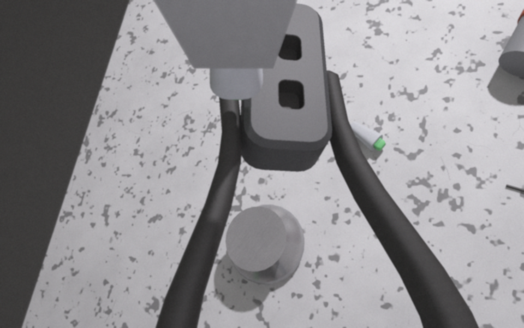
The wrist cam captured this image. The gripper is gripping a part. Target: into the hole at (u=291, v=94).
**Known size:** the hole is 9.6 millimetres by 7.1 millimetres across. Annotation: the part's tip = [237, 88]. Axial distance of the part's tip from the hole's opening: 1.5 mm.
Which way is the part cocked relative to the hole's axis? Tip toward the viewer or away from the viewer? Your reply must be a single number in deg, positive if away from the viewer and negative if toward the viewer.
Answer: 2
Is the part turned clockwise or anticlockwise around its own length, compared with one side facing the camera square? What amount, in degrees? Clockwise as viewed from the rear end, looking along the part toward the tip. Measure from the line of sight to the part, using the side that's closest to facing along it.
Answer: Clockwise, 6°
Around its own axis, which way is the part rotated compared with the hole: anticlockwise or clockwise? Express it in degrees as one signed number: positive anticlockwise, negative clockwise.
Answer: 0
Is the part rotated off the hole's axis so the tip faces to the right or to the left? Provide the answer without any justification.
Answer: Right
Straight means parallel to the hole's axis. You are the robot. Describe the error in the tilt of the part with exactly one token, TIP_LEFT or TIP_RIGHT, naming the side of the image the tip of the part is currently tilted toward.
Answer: TIP_RIGHT
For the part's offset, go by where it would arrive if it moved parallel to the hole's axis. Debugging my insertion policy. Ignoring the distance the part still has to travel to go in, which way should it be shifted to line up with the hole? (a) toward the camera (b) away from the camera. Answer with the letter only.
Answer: b
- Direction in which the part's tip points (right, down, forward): [0.00, 0.41, 0.91]
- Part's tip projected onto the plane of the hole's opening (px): [237, 92]
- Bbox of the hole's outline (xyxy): [278, 80, 304, 108]
